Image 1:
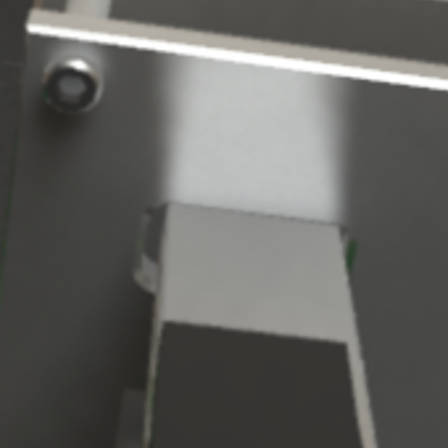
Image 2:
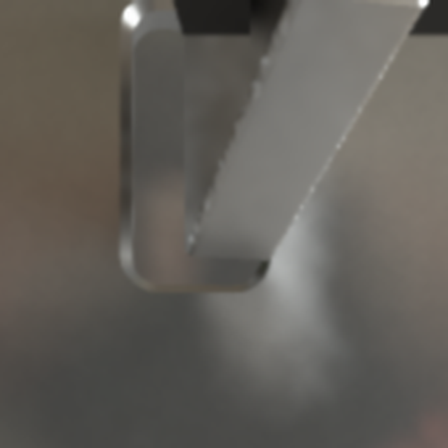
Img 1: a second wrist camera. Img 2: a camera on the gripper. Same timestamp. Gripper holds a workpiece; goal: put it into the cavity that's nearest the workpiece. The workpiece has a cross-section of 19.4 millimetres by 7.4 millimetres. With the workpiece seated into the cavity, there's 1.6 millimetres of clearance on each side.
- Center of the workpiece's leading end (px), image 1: (248, 243)
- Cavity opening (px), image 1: (244, 258)
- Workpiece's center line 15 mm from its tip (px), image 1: (251, 314)
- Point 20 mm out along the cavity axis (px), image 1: (245, 383)
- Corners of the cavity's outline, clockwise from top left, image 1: (150, 206), (352, 232), (334, 309), (138, 284)
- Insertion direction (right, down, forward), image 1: [0.00, -0.39, 0.92]
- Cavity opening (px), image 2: (195, 143)
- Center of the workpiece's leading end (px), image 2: (228, 141)
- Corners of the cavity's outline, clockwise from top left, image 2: (131, 4), (260, 7), (260, 282), (130, 280)
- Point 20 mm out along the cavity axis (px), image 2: (195, 27)
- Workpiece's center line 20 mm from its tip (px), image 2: (277, 23)
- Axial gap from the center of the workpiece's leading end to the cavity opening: 0.7 mm
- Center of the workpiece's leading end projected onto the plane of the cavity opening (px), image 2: (228, 145)
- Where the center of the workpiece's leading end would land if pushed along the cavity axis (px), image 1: (248, 239)
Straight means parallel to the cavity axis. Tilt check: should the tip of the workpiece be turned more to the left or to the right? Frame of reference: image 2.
right
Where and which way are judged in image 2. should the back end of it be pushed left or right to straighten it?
left
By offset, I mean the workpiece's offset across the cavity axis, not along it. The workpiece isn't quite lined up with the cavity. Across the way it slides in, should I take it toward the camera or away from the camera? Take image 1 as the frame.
away
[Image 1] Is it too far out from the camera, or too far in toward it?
Too far in toward the camera, 2.6 mm.
